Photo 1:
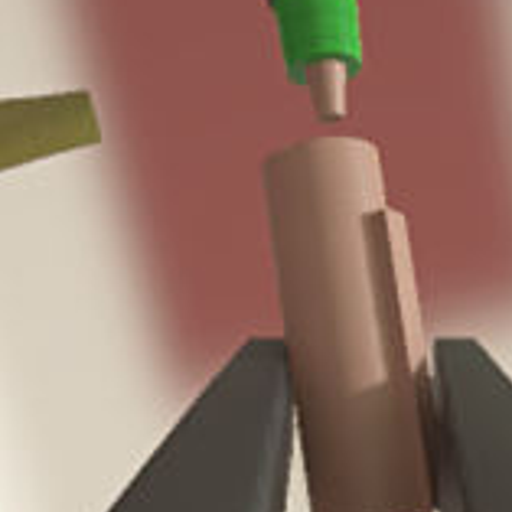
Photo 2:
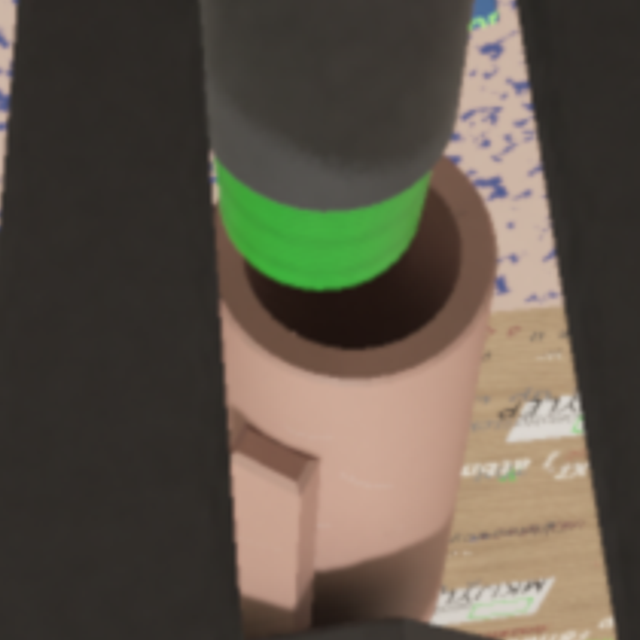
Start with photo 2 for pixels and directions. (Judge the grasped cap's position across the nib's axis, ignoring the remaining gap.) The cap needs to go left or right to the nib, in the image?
Left

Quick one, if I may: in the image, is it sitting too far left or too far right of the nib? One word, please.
right

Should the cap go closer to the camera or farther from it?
Closer
